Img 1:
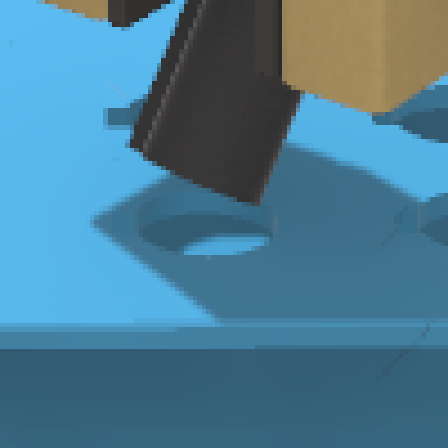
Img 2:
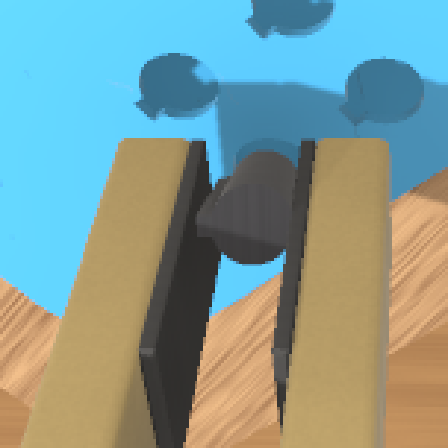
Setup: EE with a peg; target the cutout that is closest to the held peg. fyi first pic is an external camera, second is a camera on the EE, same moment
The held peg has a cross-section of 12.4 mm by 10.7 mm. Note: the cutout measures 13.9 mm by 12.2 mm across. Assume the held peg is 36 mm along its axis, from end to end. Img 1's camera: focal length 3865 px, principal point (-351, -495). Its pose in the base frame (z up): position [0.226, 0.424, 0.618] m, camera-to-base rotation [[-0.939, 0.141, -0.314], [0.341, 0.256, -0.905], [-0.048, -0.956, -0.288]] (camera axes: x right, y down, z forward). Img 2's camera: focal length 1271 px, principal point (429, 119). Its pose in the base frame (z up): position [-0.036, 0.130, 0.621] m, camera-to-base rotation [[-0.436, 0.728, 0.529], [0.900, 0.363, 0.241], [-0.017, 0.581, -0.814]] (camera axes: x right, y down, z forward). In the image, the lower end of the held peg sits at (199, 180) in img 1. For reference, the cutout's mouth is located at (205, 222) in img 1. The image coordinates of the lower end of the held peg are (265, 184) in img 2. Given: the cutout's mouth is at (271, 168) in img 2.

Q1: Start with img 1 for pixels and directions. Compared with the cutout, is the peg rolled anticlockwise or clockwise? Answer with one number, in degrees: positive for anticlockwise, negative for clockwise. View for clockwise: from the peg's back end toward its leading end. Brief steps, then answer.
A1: Across its leading end, its midline runs from (142, 152) to (258, 208)
Matched to the cutout, that would run from (132, 152) to (268, 208)
So it's rolled about 40° clockwise
So: -40
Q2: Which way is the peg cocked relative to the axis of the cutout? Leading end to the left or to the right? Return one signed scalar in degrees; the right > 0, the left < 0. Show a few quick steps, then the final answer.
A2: Leading end at (199, 180)
10 mm back along its center line: (243, 70)
If it were straight, that would be at (199, 72)
The difference has a component of 44.8 px to the right
At about 11.96 px/mm, that's 44.8 / 11.96 = 3.7 mm
Its back end leans asin(3.7 / 10) = 22° that way, so its leading end points to the left
So: -22
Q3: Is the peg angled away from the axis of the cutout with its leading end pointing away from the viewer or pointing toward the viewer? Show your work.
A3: If it were straight, the peg would be seen about 63° from end-on
It's seen about 85° from end-on
Its back end leans 85 - 63 = 22° away from the viewer, so its leading end points toward the viewer
So: toward
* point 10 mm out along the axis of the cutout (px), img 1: (204, 115)
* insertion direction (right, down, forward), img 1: [0.05, 0.96, 0.29]
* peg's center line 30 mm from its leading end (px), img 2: (255, 216)
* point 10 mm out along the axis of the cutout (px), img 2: (263, 208)
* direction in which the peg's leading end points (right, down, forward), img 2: [-0.08, -0.09, 0.99]
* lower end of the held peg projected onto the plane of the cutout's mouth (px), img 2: (268, 169)
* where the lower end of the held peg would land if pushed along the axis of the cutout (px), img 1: (200, 221)
